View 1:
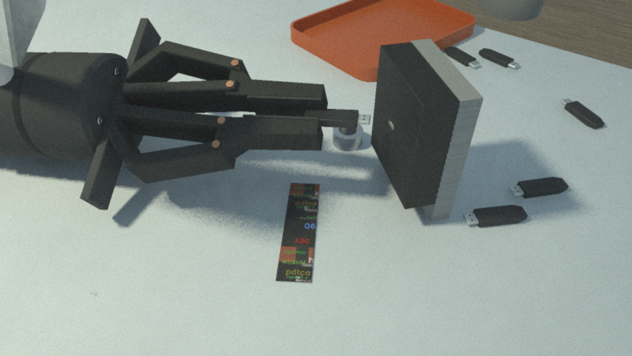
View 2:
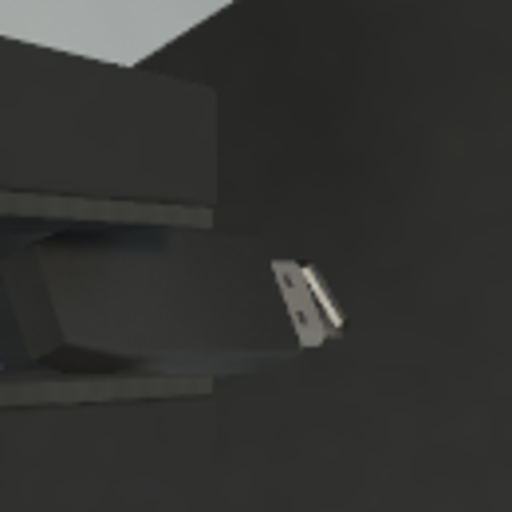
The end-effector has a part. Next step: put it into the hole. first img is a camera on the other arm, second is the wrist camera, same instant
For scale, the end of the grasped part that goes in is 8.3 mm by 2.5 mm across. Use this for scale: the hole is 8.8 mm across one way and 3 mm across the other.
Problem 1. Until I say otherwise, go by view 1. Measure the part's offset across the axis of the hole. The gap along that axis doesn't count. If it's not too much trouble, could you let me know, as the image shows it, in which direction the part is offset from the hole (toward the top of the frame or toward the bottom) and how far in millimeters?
Toward the top of the frame, 4.5 mm

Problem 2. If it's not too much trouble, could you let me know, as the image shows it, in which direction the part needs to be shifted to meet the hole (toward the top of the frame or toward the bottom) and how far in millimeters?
Toward the bottom of the frame, 4.5 mm

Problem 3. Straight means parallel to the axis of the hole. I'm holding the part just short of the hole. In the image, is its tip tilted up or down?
Down

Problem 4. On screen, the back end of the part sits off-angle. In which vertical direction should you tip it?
Down

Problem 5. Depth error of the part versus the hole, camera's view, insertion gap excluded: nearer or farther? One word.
nearer

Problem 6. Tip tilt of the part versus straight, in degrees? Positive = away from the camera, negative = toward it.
-21.5°

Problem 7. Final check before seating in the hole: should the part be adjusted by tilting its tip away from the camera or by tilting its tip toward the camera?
It should be adjusted by tilting its tip 21.5° away from the camera.

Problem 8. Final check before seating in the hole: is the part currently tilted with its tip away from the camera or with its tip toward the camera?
It is tilted with its tip 21.5° toward the camera.
